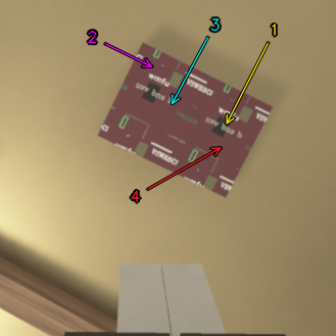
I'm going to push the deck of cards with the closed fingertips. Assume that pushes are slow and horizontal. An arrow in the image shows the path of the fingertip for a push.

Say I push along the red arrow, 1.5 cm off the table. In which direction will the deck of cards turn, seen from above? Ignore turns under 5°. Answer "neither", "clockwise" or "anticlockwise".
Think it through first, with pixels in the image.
The push goes from (147, 189) to (220, 148).
In the image, it goes mostly right.
The center of mass is at (183, 120).
The push's line passes below the center of mass.
Pushing right, below the center of mass, turns it counterclockwise.
Answer: anticlockwise
